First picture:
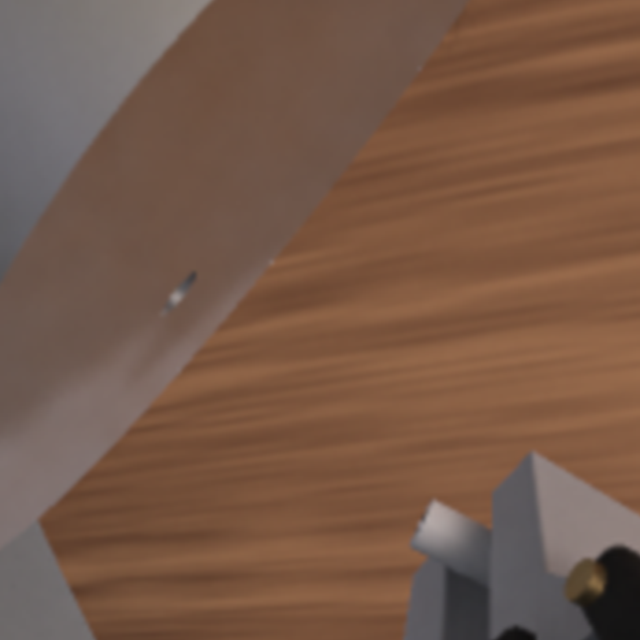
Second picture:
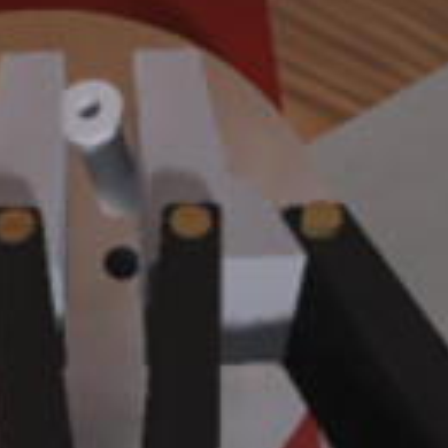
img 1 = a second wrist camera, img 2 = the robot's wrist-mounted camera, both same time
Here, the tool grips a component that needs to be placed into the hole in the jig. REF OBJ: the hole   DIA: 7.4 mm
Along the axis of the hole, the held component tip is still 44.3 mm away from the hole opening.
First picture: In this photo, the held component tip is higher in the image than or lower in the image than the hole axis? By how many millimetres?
3.7 mm lower
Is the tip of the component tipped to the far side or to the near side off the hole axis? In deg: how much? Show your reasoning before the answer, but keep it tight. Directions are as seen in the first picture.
If it were straight, the component would be seen about 97° from end-on
It's seen about 94° from end-on
Its tail end leans 97 - 94 = 3° to the near side, so its tip points to the far side
=> 3 degrees to the far side
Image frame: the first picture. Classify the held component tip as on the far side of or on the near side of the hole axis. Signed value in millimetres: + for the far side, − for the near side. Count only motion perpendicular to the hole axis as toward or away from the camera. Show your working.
The first picture: tip at (421,523), hole at (179,293)
The second picture: tip at (121,197), hole at (122,263)
Let g be the gap along the axis, d the offset away from the first picture's camera, and s the offset downward in the first picture
s ≈ 3.7 mm
In the first picture it looks 42.3 mm out along the axis: 0.98 g + 0.18 d = 42.3
In the second picture it looks 10.2 mm out along the axis: 0.38 g + 0.78 d - 0.49 s = 10.2
Solving: g = 44.3 mm, d = -6.2 mm
=> -6.2
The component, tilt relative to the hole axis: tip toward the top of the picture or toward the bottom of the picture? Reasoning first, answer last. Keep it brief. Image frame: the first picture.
Tip at (421,523)
10 mm back along its center line: (489,558)
If it were straight, that would be at (481,570)
The difference has a component of 14.4 px toward the top of the picture
At about 7.66 px/mm, that's 14.4 / 7.66 = 1.9 mm
Its tail end leans asin(1.9 / 10) = 11° that way, so its tip points toward the bottom of the picture
=> down
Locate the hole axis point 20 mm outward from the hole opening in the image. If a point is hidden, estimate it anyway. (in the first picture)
(293,385)
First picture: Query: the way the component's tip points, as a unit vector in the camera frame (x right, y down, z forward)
[-0.88, -0.46, -0.15]
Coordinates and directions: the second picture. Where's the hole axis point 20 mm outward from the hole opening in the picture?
(122,220)
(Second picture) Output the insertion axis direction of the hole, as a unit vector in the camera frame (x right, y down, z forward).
[0.01, 0.57, 0.82]
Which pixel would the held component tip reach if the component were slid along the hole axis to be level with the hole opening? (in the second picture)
(119,297)
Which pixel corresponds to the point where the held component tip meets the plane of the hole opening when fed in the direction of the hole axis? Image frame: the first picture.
(155,309)
